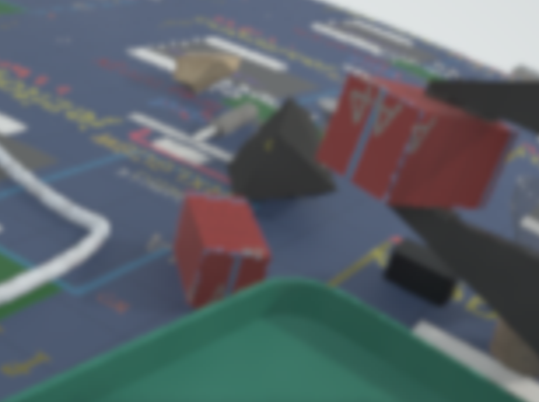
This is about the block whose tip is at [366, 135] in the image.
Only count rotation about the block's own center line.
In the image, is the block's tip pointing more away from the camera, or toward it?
Toward
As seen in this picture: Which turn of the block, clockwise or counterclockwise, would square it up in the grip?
Counterclockwise
